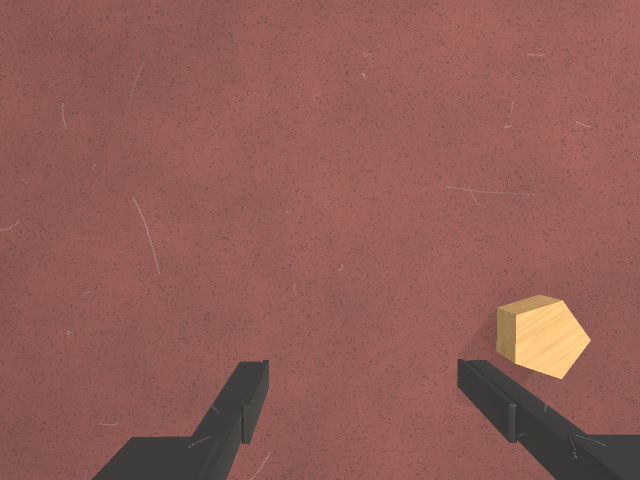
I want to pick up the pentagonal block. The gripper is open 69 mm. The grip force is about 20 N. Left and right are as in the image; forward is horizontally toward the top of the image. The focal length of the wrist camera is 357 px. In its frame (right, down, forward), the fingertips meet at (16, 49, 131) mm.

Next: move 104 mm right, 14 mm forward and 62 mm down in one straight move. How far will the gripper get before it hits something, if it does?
About 62 mm
